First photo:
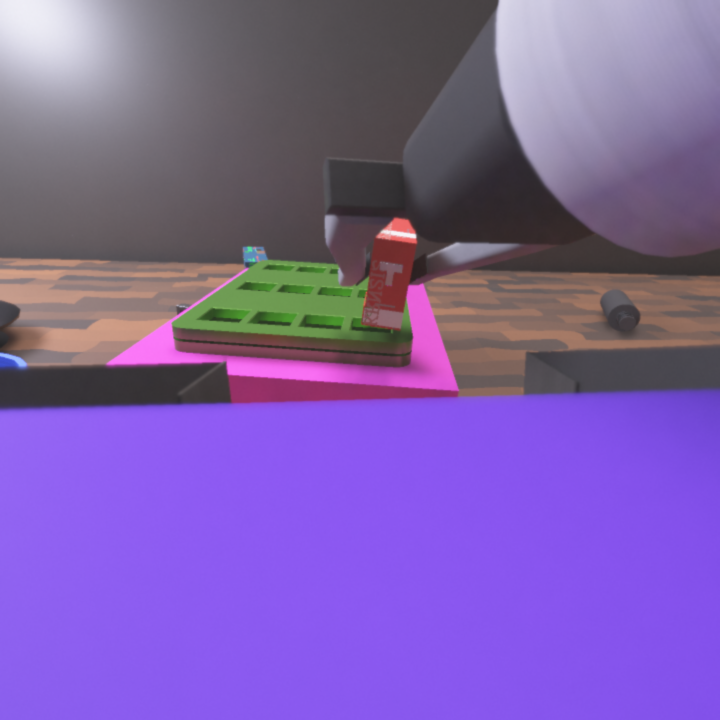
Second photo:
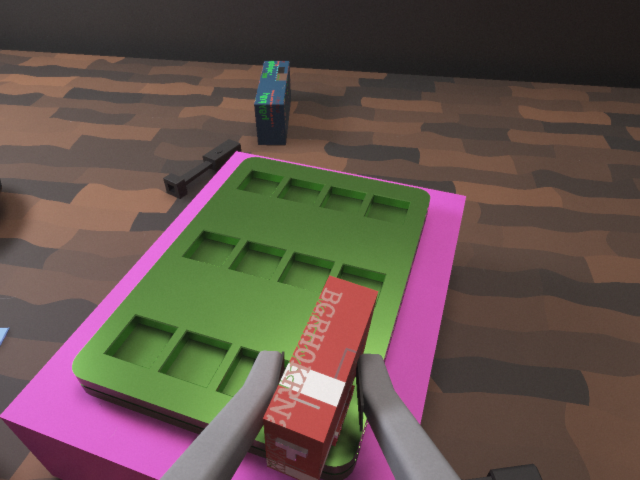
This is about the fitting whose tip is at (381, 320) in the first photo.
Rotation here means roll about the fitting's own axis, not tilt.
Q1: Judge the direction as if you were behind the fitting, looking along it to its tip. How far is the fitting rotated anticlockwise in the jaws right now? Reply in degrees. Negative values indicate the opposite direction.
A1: -19
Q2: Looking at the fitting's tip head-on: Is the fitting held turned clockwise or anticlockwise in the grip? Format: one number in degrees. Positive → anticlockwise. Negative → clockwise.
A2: 19
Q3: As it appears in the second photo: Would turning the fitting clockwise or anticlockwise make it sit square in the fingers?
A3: Anticlockwise
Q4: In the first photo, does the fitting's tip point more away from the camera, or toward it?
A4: Away
